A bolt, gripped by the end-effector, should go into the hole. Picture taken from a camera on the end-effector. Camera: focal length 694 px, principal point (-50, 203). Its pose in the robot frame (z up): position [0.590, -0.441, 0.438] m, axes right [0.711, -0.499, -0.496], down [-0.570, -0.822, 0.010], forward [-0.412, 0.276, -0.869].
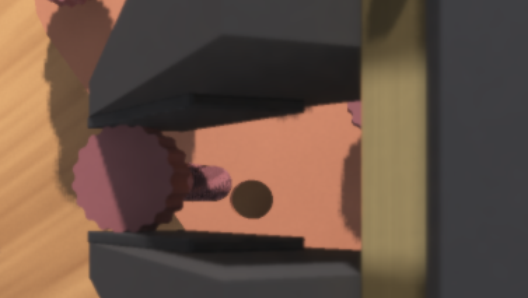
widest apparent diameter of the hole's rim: 43 px
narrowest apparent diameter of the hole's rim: 40 px
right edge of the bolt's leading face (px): (232, 183)
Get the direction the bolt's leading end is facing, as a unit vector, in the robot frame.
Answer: [0.16, -0.12, -0.98]
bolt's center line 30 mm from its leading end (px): (132, 179)
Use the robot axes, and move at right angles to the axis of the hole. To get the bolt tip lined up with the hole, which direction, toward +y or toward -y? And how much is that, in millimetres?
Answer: -y, 4 mm
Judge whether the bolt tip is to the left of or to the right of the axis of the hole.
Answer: left
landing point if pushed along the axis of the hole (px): (230, 185)
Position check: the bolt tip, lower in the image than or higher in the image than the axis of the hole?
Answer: higher
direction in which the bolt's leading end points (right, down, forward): [0.66, 0.00, 0.76]
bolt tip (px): (214, 183)
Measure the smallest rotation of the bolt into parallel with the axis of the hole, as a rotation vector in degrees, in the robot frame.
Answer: [7, 9, 0]
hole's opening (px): (251, 199)
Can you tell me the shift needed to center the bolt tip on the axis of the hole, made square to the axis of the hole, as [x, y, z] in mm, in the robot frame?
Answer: [1.3, -4.3, 0.0]
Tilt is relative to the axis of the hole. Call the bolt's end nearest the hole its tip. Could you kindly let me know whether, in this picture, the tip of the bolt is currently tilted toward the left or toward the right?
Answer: The tip is tilted toward the right.
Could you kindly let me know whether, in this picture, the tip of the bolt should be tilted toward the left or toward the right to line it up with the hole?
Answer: The tip should be tilted toward the left.
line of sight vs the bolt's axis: 20 degrees
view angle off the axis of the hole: 6 degrees
